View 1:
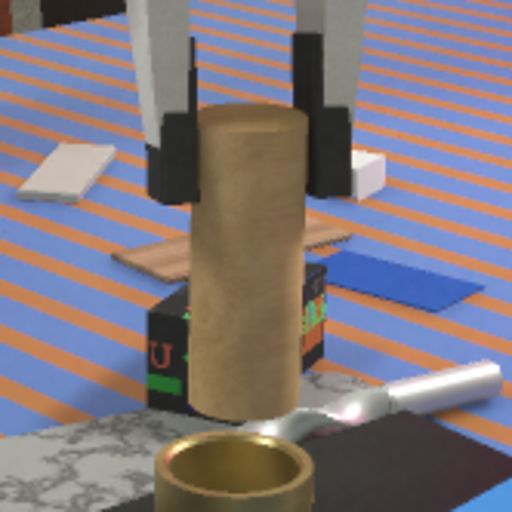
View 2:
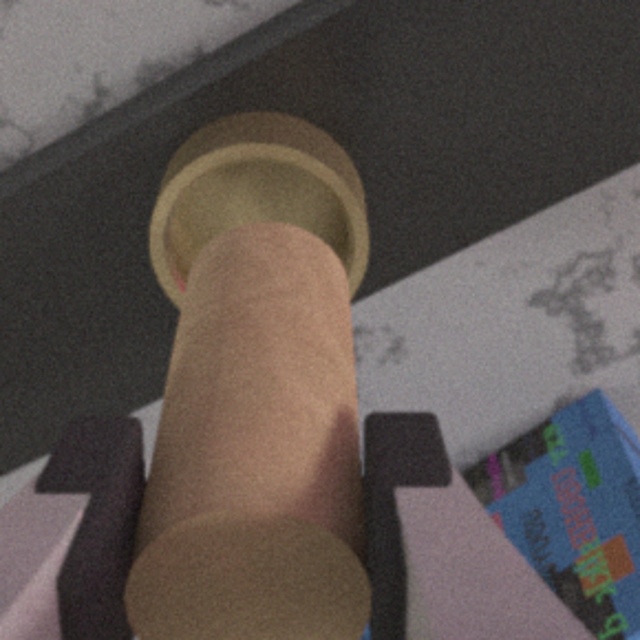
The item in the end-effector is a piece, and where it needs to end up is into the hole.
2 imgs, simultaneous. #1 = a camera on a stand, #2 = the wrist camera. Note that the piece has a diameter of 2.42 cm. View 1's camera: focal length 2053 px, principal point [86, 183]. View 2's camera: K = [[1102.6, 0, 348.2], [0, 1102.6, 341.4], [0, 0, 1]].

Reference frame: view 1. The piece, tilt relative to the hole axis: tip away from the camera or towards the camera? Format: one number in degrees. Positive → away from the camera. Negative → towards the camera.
0
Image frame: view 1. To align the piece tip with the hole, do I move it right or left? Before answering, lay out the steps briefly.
Tip at [243, 399], hole at [233, 462]
Gap along the axis ≈ 15.3 mm
Pushed straight in, it lands at [242, 463]
Its miss has a component of 8.6 px right
Scale that way ≈ 4.56 px/mm
Offset = 8.6 / 4.56 = 1.9 mm
=> Left
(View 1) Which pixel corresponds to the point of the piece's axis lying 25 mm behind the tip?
[246, 292]
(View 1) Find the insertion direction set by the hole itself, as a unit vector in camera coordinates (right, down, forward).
[0.00, 0.96, 0.29]
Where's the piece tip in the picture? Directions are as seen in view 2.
[268, 296]
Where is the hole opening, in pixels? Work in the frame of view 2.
[259, 247]
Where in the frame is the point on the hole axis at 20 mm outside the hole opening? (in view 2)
[254, 307]
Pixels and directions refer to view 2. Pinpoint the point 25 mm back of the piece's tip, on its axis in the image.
[262, 388]
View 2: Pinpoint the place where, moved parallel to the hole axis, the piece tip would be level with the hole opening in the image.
[271, 251]
